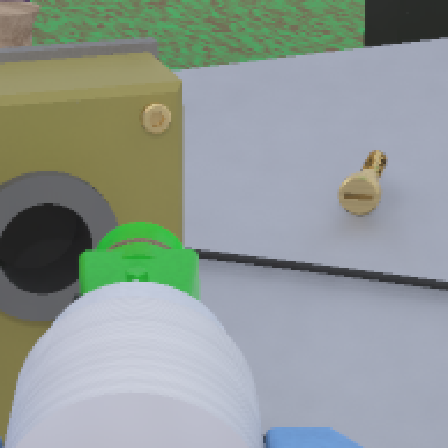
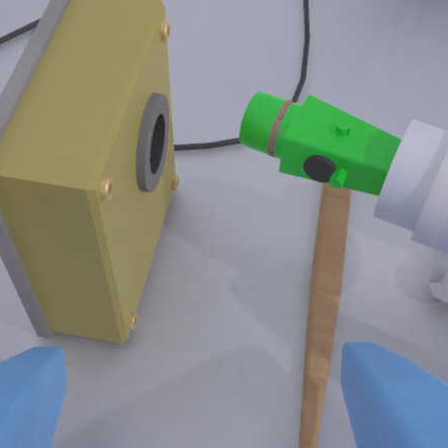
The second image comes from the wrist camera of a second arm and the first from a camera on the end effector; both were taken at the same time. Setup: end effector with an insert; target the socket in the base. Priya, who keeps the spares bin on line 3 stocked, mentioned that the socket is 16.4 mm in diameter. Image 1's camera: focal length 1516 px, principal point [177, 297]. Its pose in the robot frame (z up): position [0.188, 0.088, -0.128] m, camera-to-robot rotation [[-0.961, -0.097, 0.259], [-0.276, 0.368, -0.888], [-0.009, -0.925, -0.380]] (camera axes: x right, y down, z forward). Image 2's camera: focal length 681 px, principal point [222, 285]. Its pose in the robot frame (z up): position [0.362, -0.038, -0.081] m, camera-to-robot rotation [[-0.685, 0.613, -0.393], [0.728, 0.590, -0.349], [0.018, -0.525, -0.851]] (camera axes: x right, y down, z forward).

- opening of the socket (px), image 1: [45, 249]
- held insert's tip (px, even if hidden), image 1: [140, 266]
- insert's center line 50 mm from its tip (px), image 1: [136, 404]
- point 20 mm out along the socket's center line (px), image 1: [70, 291]
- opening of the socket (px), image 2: [157, 144]
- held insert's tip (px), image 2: [250, 118]
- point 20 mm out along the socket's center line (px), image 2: [229, 155]
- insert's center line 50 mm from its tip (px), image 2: [428, 181]
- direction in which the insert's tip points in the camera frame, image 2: [-0.89, -0.38, 0.23]
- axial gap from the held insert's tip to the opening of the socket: 23.7 mm
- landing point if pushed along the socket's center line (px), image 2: [166, 104]
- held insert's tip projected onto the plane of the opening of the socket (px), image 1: [105, 218]
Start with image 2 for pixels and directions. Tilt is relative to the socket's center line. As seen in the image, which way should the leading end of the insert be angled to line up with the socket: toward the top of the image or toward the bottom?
bottom
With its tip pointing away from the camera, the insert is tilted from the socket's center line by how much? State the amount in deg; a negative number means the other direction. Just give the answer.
+11
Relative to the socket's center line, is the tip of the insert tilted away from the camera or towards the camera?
away
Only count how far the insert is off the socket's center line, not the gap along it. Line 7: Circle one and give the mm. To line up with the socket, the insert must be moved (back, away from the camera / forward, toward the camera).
Forward, toward the camera, 4.1 mm
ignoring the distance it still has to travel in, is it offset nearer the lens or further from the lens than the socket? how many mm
further from the lens, 4.1 mm
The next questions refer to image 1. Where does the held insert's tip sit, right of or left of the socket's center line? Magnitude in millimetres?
right, 10.5 mm
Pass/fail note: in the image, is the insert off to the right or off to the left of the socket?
Off to the right
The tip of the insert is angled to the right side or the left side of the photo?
It is angled to the right side.
